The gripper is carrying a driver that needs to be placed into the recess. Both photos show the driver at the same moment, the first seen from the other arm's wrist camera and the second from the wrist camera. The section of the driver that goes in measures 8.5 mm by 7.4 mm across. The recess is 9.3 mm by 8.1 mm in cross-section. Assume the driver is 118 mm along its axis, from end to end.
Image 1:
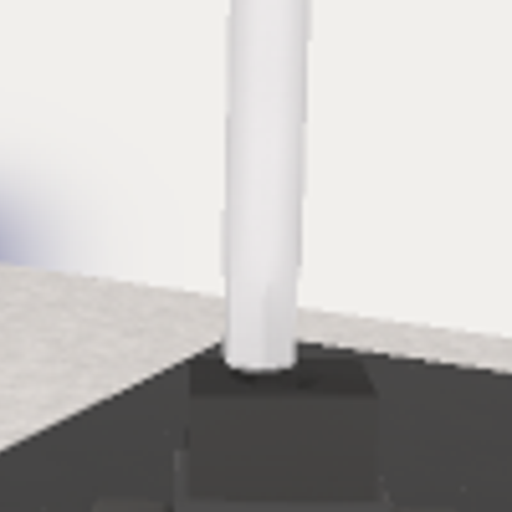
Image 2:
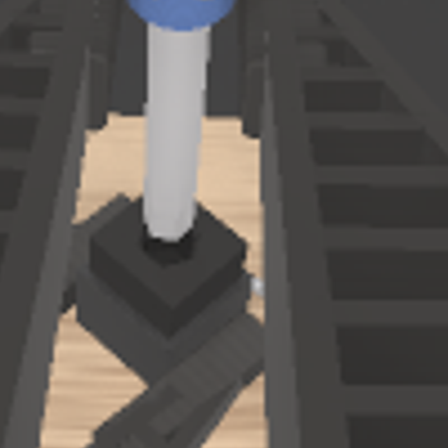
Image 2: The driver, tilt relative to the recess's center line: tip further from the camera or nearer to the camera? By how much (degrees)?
3° further
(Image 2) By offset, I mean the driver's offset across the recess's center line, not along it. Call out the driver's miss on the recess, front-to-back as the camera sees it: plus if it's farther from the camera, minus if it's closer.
+3.0 mm
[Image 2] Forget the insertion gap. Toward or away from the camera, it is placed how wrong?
Too far away from the camera
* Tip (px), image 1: [258, 363]
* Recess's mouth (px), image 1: [279, 377]
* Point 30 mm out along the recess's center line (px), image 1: [285, 101]
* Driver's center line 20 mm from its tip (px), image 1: [264, 183]
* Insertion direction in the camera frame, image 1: [-0.01, 0.99, 0.13]
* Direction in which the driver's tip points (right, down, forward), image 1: [-0.02, 0.98, 0.17]
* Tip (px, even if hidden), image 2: [168, 221]
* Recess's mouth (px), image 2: [169, 240]
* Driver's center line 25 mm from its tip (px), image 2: [172, 142]
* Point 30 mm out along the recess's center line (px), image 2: [179, 138]
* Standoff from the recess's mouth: 1.1 mm
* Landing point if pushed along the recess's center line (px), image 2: [167, 225]
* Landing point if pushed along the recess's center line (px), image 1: [257, 373]
